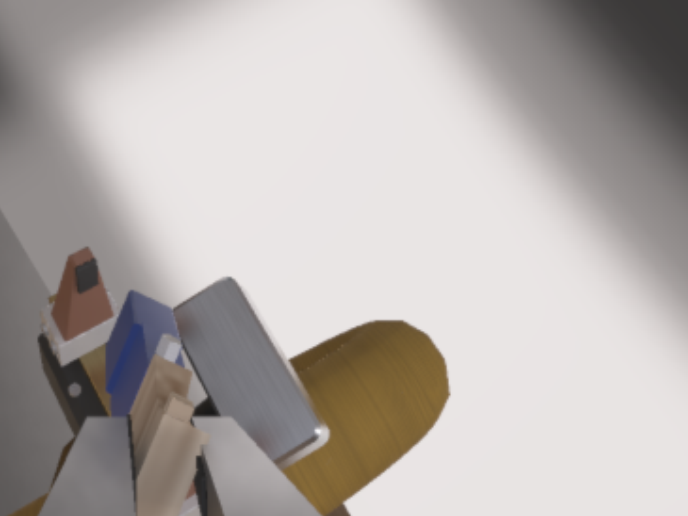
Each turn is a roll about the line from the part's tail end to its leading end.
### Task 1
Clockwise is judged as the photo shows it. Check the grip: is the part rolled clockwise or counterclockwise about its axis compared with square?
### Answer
clockwise
